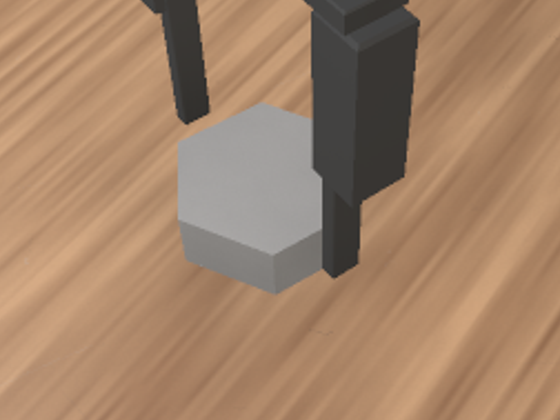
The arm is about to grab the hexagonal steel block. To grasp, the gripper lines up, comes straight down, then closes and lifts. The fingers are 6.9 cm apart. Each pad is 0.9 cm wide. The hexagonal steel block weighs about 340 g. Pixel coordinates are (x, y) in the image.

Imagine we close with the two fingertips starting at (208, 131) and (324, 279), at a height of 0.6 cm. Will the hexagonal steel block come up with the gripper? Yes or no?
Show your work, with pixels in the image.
Way in: clear.
The fingers overlap it by 1.2 cm from their tips.
Width at the pads: 5.1 cm
Once gripped, the pads press on it head-on.
Weight: about 340 g
Center of mass: (268, 195), 0.1 cm horizontally from the middle of where it's gripped
The pads can hold that.
Answer: Yes
